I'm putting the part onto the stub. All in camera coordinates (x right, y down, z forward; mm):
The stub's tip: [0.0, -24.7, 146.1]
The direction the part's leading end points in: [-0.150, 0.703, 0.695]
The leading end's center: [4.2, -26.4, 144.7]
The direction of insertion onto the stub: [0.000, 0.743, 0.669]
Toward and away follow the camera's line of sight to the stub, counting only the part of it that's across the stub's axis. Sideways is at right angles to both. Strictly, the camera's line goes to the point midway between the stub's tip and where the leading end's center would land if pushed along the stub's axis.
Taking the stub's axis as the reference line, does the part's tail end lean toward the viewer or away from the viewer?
toward
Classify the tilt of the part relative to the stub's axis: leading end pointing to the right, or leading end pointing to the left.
left
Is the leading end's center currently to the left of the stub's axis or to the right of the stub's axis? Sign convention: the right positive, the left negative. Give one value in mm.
4.2
